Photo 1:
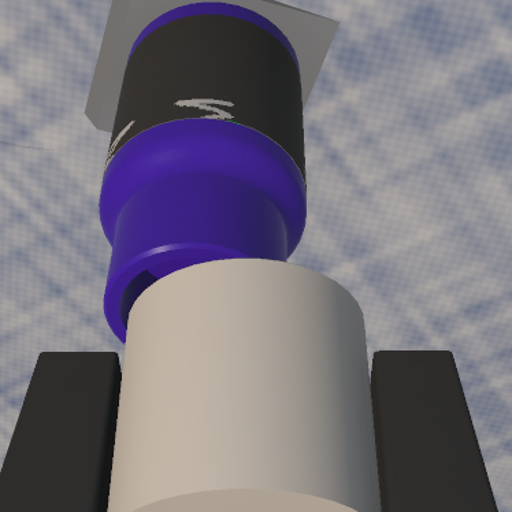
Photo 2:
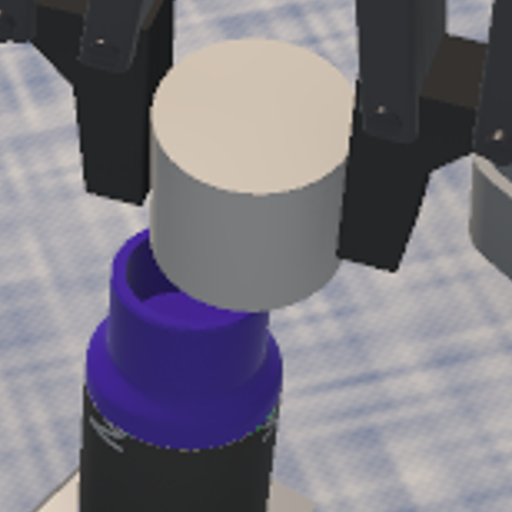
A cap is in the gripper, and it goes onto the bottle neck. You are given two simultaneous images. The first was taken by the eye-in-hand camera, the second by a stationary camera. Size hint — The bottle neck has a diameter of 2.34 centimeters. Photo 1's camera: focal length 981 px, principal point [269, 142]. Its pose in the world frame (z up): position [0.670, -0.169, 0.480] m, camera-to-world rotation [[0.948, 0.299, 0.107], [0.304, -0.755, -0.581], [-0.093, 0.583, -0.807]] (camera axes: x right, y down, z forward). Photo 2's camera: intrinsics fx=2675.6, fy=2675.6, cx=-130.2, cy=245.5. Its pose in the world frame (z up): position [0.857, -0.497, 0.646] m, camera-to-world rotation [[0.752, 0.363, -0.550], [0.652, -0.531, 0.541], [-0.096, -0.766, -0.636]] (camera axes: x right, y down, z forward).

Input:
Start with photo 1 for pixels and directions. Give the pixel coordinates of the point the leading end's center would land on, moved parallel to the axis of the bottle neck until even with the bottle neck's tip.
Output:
[247, 289]
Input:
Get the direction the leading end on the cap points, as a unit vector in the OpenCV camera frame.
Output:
[-0.01, -0.72, 0.69]
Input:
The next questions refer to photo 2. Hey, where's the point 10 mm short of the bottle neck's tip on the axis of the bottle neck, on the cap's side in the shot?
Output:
[196, 222]
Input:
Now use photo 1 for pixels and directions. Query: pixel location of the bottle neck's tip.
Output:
[195, 312]
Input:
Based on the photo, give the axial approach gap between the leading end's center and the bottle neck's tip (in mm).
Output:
6.3
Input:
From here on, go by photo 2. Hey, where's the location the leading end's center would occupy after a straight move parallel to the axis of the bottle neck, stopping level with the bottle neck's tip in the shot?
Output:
[244, 266]
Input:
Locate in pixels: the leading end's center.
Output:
[247, 235]
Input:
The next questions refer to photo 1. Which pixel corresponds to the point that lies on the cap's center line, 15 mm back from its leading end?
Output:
[245, 446]
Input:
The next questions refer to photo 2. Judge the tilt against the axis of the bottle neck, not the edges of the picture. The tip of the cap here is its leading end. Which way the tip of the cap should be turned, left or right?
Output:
It should be turned to the left.
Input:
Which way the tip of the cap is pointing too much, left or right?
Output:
It points too much to the right.
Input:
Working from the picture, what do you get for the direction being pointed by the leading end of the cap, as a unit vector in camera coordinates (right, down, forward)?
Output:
[0.07, 0.62, 0.78]
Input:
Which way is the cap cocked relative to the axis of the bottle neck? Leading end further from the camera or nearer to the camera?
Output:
Further
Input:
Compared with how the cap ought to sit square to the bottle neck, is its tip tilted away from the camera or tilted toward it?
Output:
Away from the camera
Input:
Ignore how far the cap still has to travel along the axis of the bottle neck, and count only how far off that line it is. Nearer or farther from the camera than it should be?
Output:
farther
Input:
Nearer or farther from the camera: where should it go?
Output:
nearer
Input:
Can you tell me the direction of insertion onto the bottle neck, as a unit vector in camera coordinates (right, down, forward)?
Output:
[0.02, 0.73, 0.69]
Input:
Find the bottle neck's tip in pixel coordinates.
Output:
[192, 273]
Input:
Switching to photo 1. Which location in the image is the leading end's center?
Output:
[246, 328]
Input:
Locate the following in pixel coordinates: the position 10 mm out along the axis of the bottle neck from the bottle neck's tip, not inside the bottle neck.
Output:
[190, 376]
